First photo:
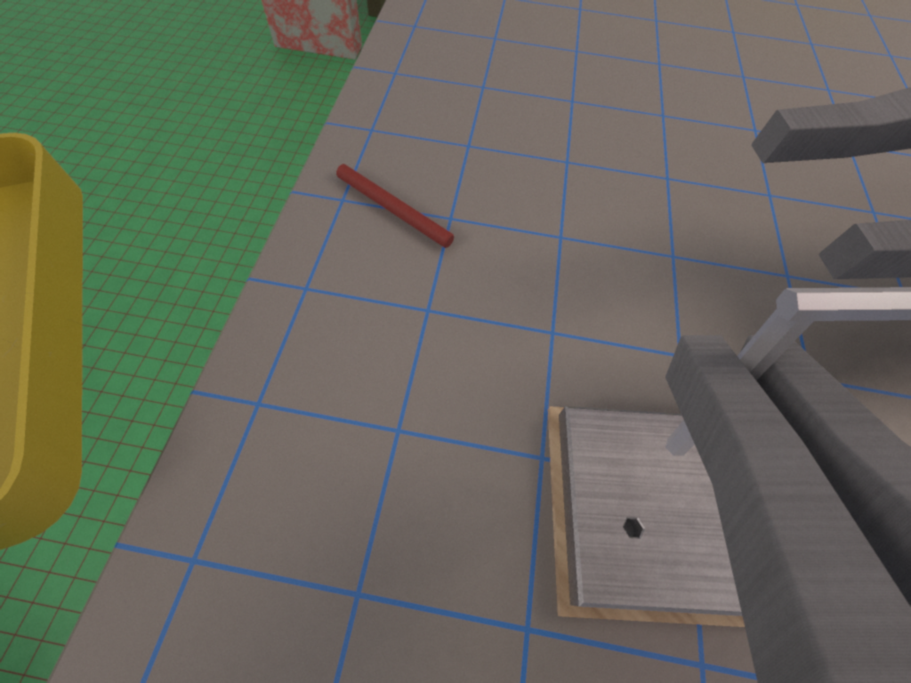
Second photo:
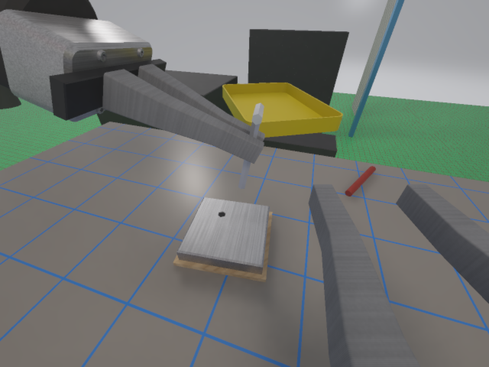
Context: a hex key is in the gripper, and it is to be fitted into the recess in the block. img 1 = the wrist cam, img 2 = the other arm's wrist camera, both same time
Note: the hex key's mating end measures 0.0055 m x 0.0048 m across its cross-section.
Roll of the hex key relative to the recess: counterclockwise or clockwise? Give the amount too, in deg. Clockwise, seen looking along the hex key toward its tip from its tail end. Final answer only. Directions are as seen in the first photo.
counterclockwise, 3 degrees
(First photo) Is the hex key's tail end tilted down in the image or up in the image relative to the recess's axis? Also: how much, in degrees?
up, 10 degrees
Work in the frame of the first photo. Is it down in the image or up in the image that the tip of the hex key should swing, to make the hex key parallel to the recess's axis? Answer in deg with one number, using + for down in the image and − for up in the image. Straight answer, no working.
-10
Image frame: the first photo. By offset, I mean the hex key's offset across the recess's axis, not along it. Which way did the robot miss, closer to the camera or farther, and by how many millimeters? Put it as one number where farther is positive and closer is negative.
+7 mm
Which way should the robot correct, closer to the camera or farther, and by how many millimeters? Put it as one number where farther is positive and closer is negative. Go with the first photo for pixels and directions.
-7 mm
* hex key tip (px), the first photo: (675, 447)
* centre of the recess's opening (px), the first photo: (633, 527)
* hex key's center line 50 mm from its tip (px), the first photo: (783, 327)
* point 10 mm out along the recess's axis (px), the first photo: (647, 523)
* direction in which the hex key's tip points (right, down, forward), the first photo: [0.01, 0.61, 0.79]
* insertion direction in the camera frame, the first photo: [-0.05, 0.48, 0.88]
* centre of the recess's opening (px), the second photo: (221, 214)
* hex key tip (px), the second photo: (241, 187)
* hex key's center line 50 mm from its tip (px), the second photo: (256, 119)
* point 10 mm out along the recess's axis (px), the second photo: (221, 205)
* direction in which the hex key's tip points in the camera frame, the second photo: [-0.18, 0.79, 0.58]
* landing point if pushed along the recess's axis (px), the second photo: (240, 217)
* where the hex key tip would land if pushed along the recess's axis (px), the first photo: (628, 473)
